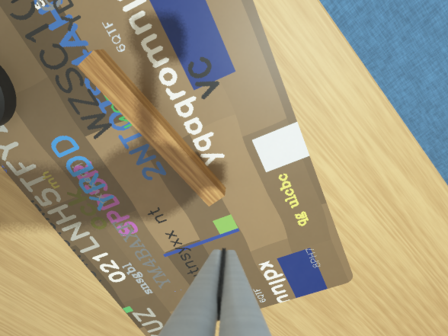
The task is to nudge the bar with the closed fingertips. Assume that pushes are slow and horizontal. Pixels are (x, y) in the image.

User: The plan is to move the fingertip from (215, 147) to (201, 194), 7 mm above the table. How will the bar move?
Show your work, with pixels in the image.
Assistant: In the image, it goes mostly down.
The center of mass is at (160, 134).
The push's line passes right of the center of mass.
Pushing down, right of the center of mass, turns it clockwise.
Answer: It slides, and turns clockwise by about 15° (seen from above).
